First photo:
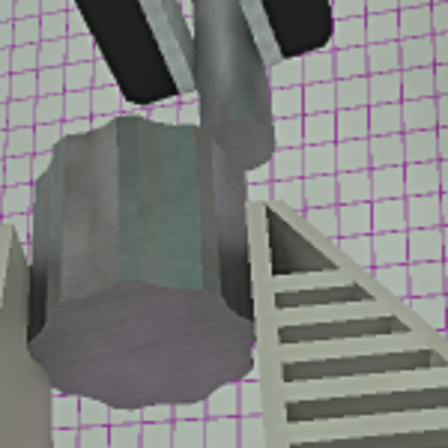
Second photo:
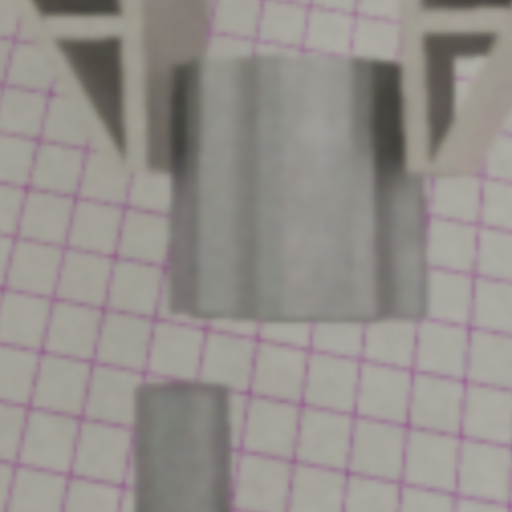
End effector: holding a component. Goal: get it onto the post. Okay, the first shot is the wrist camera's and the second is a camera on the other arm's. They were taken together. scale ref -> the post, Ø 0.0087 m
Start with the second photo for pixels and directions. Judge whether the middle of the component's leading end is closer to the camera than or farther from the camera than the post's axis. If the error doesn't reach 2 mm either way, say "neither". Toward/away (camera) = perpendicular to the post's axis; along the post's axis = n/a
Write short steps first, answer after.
The second photo: leading end at (299, 315), post at (182, 387)
The first photo: leading end at (142, 188), post at (238, 146)
Let g be the gap along the axis, d the offset away from the second photo's camera, and s the offset to the right in the second photo
s ≈ 10.6 mm
In the second photo it looks 5.9 mm out along the axis: 0.99 g + 0.11 d = 5.9
In the first photo it looks 3.8 mm out along the axis: 0.7 g + 0.69 d + 0.17 s = 3.8
Solving: g = 6.4 mm, d = -3.6 mm
=> Closer
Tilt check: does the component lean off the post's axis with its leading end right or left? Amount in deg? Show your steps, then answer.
Leading end at (299, 315)
20 mm back along its center line: (298, 87)
If it were straight, that would be at (295, 86)
The difference has a component of 2.8 px right
At about 10.74 px/mm, that's 2.8 / 10.74 = 0.3 mm
Its tail end leans asin(0.3 / 20) = 1° that way, so its leading end points left
=> 1° left
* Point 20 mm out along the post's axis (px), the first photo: (251, 279)
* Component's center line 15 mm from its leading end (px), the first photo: (144, 296)
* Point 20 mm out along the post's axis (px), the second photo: (182, 158)
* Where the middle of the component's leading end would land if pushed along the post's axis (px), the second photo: (300, 392)
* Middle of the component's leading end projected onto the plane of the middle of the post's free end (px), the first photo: (141, 148)
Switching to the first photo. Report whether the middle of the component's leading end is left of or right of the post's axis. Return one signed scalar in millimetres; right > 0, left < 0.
-11.3
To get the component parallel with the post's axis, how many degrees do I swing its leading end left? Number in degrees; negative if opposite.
0
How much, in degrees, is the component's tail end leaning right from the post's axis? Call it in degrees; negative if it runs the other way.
0
